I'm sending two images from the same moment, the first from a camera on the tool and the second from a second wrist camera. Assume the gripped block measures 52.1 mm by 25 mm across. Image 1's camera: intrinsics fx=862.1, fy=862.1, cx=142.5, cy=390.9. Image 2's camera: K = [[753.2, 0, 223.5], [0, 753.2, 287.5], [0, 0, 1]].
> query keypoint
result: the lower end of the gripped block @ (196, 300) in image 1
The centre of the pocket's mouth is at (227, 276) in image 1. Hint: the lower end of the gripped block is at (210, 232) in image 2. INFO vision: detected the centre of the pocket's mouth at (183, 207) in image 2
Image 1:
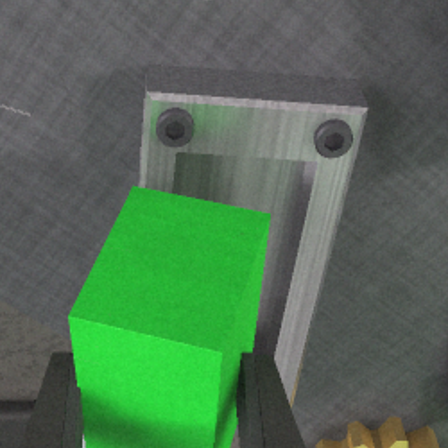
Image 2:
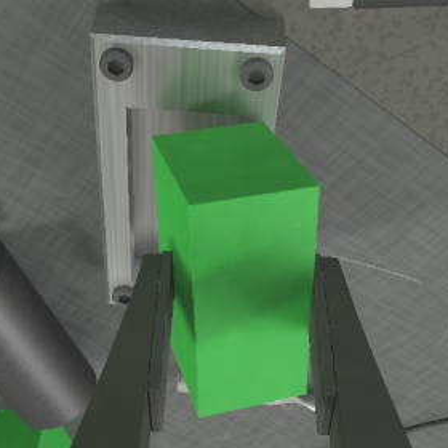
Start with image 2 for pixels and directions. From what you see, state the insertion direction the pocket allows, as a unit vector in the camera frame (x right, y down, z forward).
[0.02, -0.72, 0.70]

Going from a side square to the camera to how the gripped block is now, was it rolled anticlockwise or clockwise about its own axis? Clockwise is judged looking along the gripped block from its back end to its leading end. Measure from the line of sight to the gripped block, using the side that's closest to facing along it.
Clockwise

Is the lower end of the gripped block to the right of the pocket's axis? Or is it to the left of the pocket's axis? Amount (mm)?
Right, 6.9 mm

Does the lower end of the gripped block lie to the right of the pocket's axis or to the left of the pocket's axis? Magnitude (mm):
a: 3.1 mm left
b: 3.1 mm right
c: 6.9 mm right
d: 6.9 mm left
c

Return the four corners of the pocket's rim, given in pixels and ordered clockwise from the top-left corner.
(125, 107), (248, 115), (229, 287), (130, 281)

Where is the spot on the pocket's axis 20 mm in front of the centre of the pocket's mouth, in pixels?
(178, 264)

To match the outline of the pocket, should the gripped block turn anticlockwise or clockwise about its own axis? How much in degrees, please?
Clockwise, 3.2°

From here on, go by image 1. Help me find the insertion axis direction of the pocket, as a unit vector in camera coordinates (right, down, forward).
[0.01, -0.67, 0.74]

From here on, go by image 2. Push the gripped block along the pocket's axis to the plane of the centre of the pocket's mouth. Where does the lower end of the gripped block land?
(211, 208)

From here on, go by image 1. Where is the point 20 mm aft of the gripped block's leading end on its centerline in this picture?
(166, 376)

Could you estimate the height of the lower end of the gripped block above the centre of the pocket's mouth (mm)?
8.9 mm

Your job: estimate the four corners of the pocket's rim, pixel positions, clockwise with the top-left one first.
(176, 151), (318, 161), (269, 377), (153, 370)

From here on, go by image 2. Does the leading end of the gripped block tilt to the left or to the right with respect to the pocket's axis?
Left

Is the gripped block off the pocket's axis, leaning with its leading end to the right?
No

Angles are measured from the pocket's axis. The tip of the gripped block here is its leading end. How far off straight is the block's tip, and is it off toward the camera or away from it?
12.8°, away from the camera

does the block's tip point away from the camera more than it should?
yes

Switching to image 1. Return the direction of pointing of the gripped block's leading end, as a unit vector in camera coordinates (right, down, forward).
[0.31, -0.77, 0.56]

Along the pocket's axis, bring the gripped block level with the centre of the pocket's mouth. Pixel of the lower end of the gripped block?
(194, 274)

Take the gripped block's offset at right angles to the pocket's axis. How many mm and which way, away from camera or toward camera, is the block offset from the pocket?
1.2 mm toward the camera.

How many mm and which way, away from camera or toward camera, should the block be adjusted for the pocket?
1.2 mm away from the camera.
